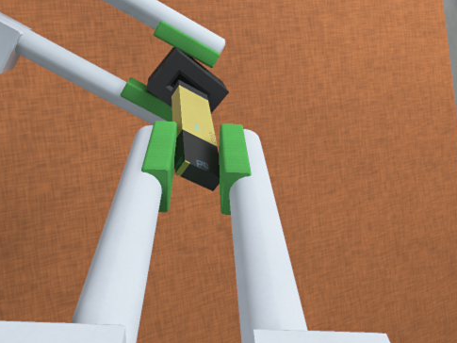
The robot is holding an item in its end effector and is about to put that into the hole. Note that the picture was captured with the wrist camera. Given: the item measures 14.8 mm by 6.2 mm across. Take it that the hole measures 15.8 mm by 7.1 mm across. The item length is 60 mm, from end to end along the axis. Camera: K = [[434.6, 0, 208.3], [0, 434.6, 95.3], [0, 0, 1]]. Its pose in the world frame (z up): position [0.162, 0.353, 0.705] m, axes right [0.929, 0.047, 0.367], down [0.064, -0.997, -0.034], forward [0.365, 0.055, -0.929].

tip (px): (189, 92)
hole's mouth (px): (188, 90)
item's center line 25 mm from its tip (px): (192, 121)
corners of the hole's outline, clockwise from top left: (179, 74), (206, 94), (196, 106), (169, 86)
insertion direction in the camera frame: [-0.10, -0.25, 0.96]
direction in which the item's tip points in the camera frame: [-0.09, -0.46, 0.88]
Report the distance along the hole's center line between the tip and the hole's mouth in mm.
Can't tell exactly from nearly end-on: about 0 to 10 mm. A look from the side would help.
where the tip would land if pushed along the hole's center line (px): (188, 90)
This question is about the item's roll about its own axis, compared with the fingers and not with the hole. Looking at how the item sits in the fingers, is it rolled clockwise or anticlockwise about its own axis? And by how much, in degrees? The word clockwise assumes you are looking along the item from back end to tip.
clockwise, 30 deg
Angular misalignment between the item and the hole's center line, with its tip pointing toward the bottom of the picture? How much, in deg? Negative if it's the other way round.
-13
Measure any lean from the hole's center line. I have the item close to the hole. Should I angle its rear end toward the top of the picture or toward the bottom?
Top
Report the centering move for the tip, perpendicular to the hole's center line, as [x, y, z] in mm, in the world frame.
[-0.1, -0.1, -0.1]
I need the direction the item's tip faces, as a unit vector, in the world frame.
[0.21, 0.50, -0.84]
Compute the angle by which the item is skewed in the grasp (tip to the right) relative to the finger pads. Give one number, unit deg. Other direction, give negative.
-5
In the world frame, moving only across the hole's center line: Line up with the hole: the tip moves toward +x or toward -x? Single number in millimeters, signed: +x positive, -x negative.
-0.1
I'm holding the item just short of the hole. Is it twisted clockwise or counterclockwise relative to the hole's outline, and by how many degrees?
Counterclockwise, 8 degrees.
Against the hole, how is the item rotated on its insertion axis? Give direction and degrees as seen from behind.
Anticlockwise 8°
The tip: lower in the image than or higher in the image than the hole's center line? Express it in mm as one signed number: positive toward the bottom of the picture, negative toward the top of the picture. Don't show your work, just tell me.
-0.1
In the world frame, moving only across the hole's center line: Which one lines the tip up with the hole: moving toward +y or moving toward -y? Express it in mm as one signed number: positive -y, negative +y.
0.1
